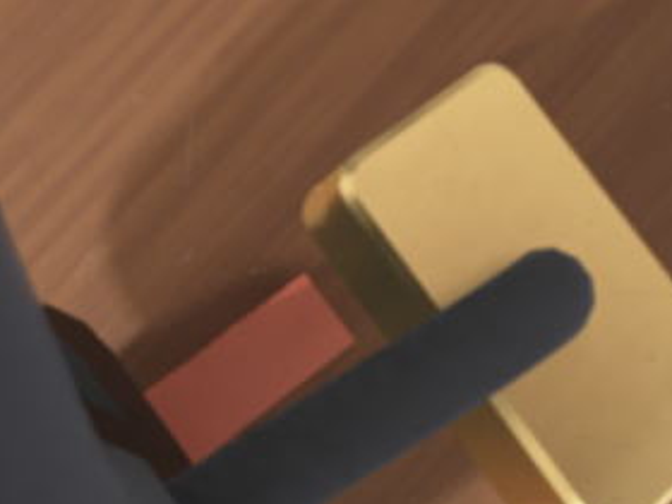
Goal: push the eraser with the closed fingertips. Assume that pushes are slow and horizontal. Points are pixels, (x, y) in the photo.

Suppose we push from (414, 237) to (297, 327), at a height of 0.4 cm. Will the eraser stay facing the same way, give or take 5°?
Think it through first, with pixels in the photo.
In the photo, it goes mostly left.
The center of mass is at (246, 369).
The push's line passes through the center of mass.
Pushing left, through the center of mass, slides it with almost no turn.
Answer: Yes
